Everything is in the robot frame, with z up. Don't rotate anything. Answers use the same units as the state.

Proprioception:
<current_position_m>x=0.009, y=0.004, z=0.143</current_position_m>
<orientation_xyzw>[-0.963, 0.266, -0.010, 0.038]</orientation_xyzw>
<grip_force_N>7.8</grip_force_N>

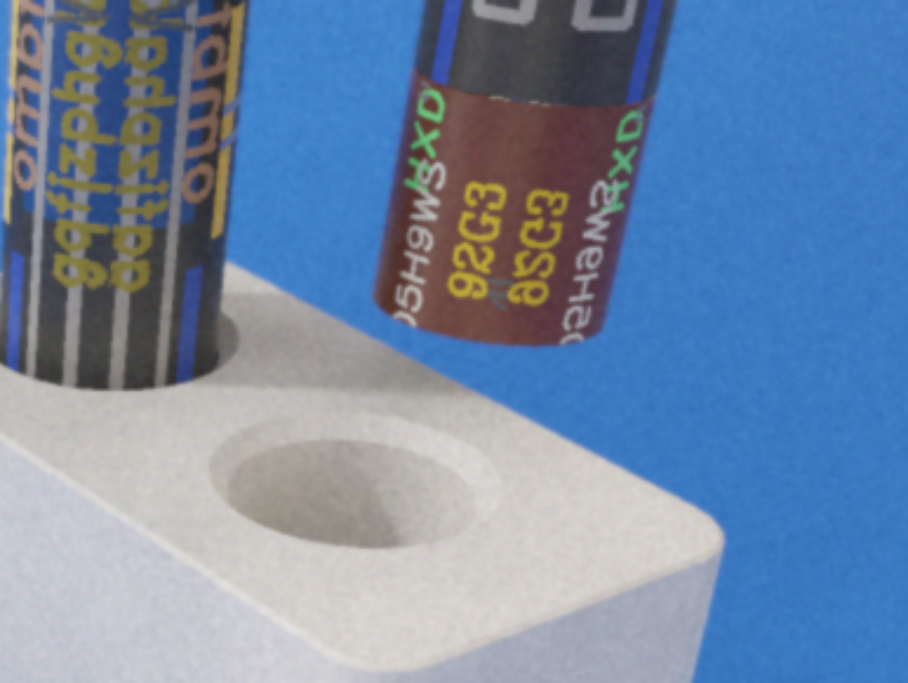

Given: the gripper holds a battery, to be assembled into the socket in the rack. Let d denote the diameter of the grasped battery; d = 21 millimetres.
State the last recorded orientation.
[-0.963, 0.266, -0.010, 0.038]
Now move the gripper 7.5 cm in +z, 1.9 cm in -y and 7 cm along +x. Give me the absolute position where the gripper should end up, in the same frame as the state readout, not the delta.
x=0.079, y=-0.015, z=0.218
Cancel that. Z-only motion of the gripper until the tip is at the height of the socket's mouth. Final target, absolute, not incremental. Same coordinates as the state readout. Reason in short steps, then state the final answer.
Now at x=0.009, y=0.004, z=0.143
Move by x=0.000, y=0.000, z=-0.006
x: 0.009 + 0.000 = 0.009
y: 0.004 + 0.000 = 0.004
z: 0.143 - 0.006 = 0.137
So: x=0.009, y=0.004, z=0.137
